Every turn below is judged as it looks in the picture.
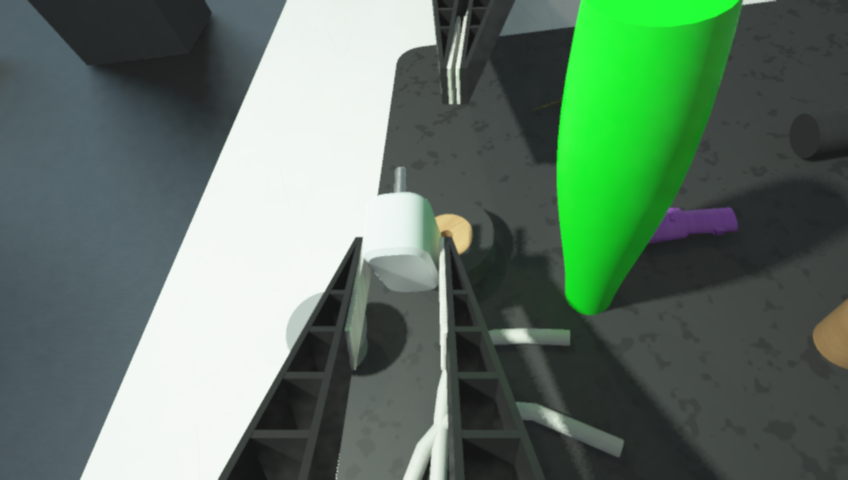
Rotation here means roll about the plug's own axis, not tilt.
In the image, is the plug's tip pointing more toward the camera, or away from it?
Away
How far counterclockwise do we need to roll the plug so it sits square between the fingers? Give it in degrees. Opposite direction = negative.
-10
